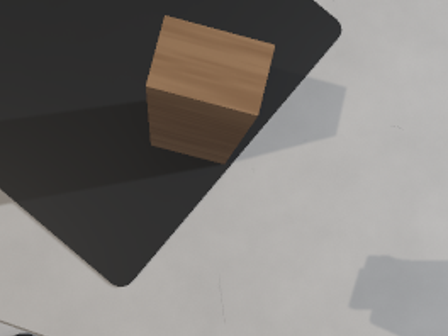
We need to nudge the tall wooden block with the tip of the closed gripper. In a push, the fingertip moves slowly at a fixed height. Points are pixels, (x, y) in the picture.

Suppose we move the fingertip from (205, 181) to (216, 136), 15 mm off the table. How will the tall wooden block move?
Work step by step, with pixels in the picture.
In the picture, it goes mostly up.
The center of mass is at (200, 105). Projected to the push's height, it's at (195, 124).
The push's line passes right of the center of mass.
Pushing up, right of the center of mass, turns it counterclockwise.
Answer: It slides, and turns counterclockwise by about 25° (seen from above).
